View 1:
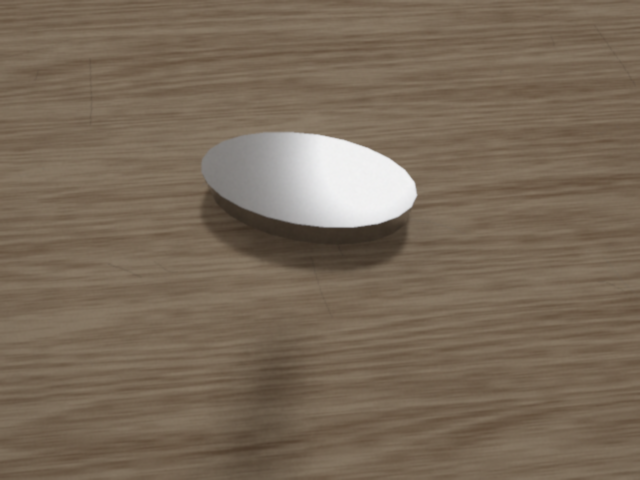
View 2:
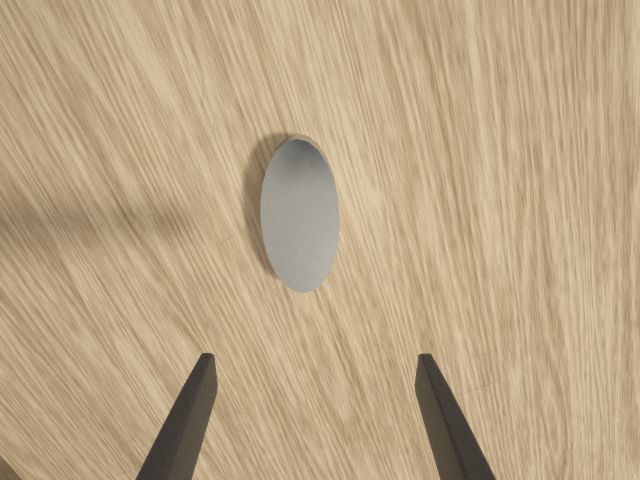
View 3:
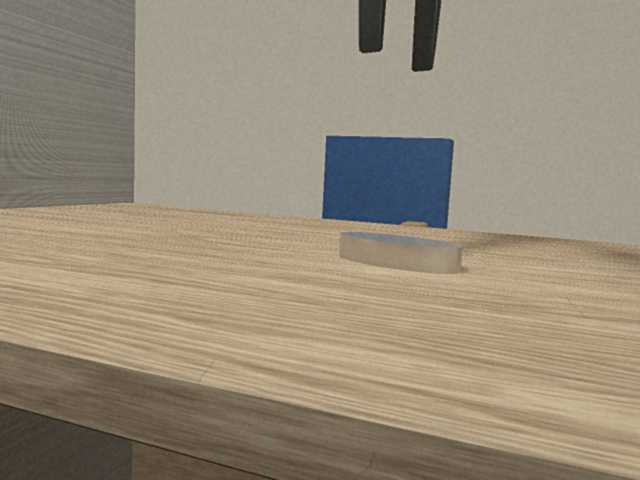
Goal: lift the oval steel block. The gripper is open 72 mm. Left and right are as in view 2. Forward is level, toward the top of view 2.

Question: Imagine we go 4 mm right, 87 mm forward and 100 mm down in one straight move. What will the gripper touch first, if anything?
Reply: Nothing
